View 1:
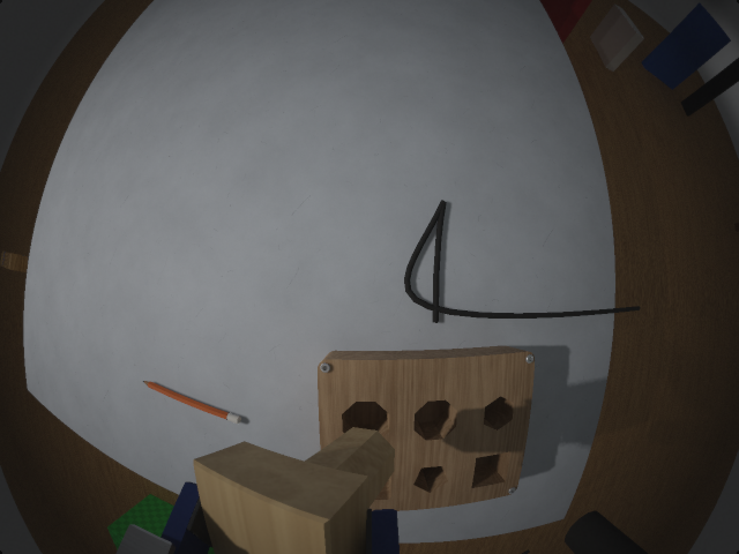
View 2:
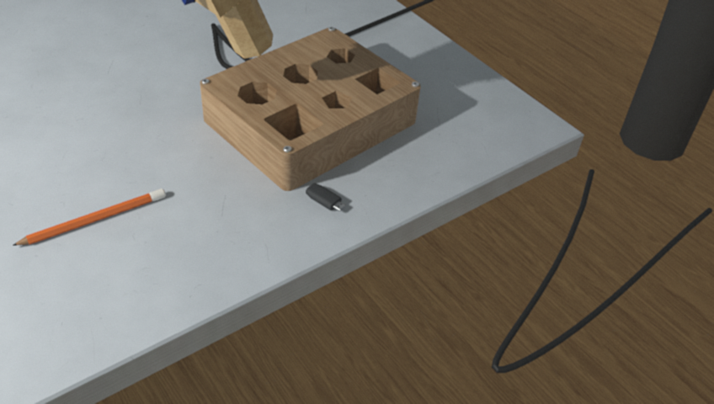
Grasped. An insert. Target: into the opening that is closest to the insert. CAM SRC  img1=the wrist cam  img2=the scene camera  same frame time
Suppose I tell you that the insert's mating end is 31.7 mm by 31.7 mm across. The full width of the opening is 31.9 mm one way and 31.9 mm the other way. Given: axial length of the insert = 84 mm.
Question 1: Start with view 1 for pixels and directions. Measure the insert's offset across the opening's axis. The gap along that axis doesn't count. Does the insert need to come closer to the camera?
No.

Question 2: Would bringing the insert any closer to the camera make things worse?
Yes

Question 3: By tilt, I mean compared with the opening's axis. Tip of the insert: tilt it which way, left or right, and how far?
21° to the left

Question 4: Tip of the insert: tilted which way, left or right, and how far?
21° to the right

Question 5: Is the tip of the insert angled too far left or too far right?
Too far right

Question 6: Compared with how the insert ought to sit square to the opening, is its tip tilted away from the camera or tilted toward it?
Away from the camera

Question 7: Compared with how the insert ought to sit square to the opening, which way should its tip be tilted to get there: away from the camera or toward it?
Toward it

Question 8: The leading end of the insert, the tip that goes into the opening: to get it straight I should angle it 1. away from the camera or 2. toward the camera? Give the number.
2
